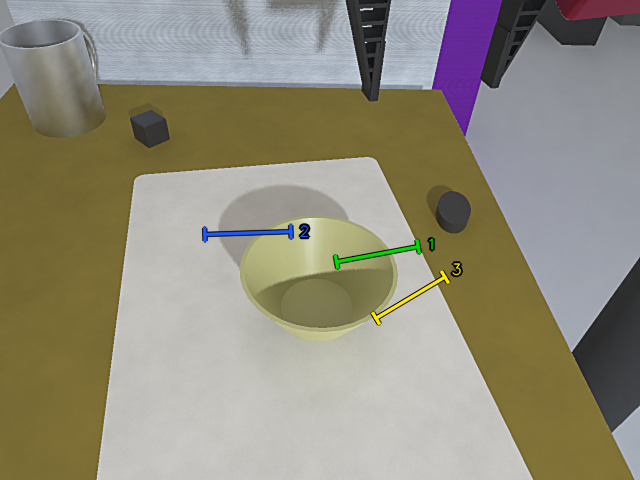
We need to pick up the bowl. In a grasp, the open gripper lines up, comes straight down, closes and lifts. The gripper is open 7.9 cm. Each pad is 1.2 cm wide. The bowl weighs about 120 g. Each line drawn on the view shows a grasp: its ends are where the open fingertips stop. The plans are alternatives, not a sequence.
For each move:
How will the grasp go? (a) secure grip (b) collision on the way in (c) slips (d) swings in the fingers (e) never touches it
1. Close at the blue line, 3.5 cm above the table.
b
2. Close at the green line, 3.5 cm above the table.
d
